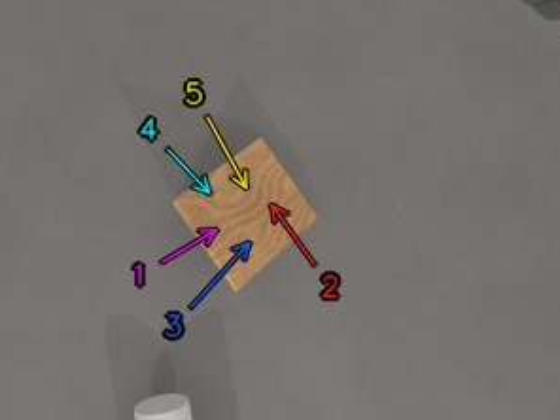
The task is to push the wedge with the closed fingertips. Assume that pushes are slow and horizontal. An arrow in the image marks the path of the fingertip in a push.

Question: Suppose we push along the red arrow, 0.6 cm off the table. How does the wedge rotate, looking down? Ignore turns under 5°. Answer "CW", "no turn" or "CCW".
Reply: CCW
